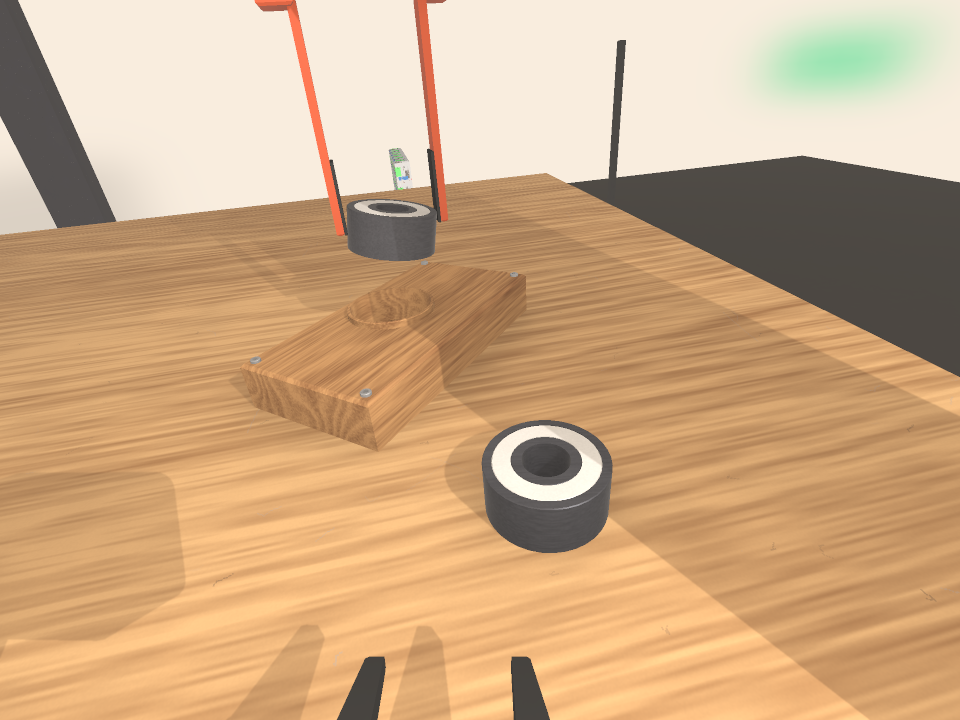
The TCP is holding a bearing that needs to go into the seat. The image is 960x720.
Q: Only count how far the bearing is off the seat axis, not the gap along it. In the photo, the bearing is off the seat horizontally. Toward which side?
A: The right side

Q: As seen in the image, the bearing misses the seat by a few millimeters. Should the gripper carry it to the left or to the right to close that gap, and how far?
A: To the left, 6 mm

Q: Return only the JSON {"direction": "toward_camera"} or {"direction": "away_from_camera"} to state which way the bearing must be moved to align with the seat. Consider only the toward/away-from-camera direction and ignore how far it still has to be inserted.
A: {"direction": "away_from_camera"}

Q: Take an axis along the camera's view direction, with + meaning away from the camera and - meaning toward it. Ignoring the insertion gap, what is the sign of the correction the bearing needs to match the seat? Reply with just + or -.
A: +

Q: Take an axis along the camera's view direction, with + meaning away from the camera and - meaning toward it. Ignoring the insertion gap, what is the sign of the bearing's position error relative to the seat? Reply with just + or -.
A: -

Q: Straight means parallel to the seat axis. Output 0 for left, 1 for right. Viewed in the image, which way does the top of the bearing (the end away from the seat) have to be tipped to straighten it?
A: 0

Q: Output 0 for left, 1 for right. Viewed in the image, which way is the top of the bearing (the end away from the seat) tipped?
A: 1
